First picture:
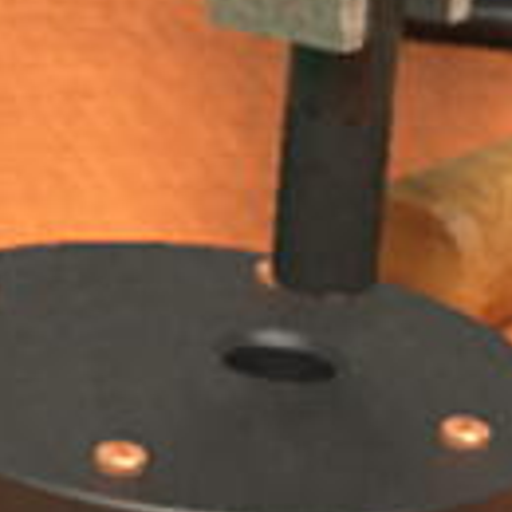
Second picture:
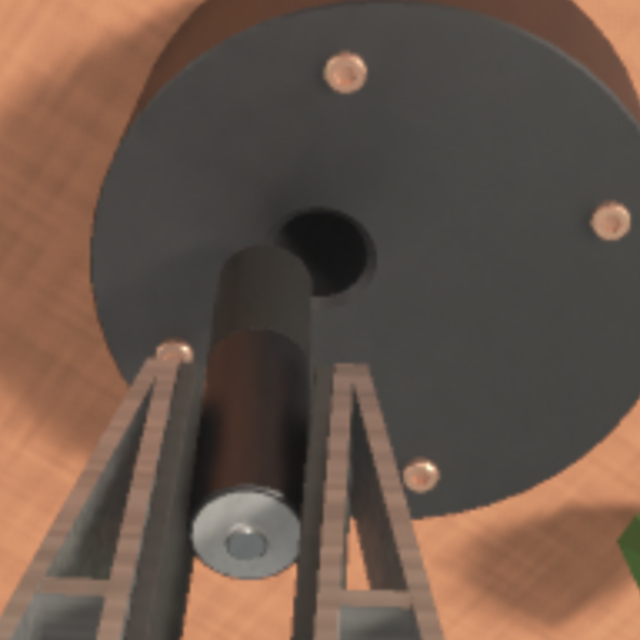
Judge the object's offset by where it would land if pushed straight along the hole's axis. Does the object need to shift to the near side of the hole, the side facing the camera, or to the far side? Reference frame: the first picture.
near
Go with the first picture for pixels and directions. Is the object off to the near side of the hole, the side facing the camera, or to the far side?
far
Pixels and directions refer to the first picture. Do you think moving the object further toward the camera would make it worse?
No
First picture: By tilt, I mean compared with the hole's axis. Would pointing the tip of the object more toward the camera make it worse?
No
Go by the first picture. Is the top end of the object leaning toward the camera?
Yes
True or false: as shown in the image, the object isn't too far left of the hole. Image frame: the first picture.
True
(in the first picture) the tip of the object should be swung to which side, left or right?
left
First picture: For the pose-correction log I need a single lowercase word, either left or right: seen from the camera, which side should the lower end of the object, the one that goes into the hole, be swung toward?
left
